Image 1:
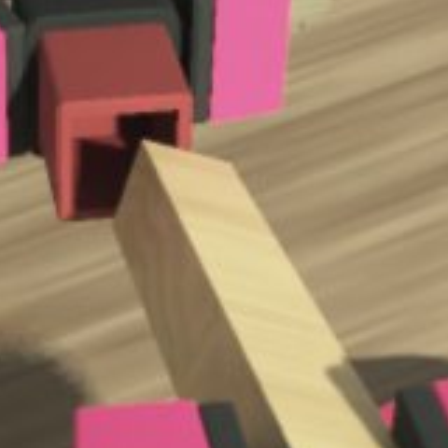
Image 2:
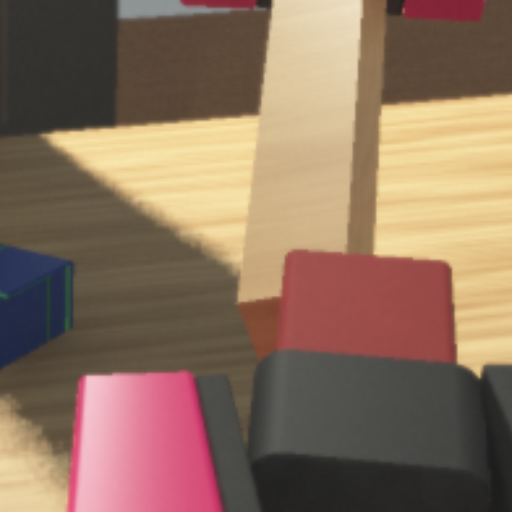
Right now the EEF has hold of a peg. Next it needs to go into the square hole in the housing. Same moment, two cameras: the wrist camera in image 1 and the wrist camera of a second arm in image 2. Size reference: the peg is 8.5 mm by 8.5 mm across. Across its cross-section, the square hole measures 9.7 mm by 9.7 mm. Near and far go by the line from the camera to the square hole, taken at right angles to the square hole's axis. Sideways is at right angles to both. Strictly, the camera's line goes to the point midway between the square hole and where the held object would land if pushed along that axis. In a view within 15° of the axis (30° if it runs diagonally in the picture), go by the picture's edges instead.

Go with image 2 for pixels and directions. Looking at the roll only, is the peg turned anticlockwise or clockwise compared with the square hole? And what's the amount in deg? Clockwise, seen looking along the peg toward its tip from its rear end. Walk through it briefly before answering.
Across its tip, its midline runs from (251, 340) to (356, 324)
Matched to the square hole, that would run from (249, 327) to (357, 337)
So it's rolled about 19° clockwise
Final answer: clockwise, 19 degrees

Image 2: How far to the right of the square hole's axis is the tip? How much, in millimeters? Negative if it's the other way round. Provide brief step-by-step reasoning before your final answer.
Tip at (303, 332), square hole at (359, 319)
Gap along the axis ≈ 1.8 mm
Pushed straight in, it lands at (302, 345)
Its miss has a component of 55.7 px to the left
Scale that way ≈ 13.02 px/mm
Offset = 55.7 / 13.02 = 4.3 mm
Final answer: -4.3

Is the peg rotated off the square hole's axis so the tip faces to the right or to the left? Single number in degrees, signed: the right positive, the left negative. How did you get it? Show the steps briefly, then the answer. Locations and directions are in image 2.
Tip at (303, 332)
30 mm back along its center line: (322, 98)
If it were straight, that would be at (313, 148)
The difference has a component of 8.0 px to the right
At about 11.05 px/mm, that's 8.0 / 11.05 = 0.7 mm
Its rear end leans asin(0.7 / 30) = 1° that way, so its tip points to the left
Final answer: -1

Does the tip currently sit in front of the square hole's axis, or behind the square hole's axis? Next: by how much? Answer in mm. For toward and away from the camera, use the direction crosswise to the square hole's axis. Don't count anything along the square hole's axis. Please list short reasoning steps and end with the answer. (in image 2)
Image 2: tip at (303, 332), square hole at (359, 319)
Image 1: tip at (170, 194), square hole at (124, 161)
Let g be the gap along the axis, d the offset away from image 2's camera, and s the offset to the right in image 2
s ≈ -4.3 mm
In image 2 it looks -1.0 mm out along the axis: 0.56 g - 0.83 d - 0.02 s = -1.0
In image 1 it looks 4.2 mm out along the axis: 0.5 g + 0.81 d - 0.3 s = 4.2
Solving: g = 1.8 mm, d = 2.5 mm
Final answer: behind, 2.5 mm

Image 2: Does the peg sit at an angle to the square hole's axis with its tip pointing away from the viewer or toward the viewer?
away

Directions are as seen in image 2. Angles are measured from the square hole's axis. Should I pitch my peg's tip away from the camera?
No.
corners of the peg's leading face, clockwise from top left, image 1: (142, 139), (230, 163), (198, 248), (111, 225)
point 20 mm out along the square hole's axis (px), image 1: (159, 277)
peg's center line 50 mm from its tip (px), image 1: (289, 439)
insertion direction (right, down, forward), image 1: [-0.05, -0.62, 0.78]
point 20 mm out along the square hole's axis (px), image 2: (360, 189)
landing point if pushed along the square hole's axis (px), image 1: (167, 185)
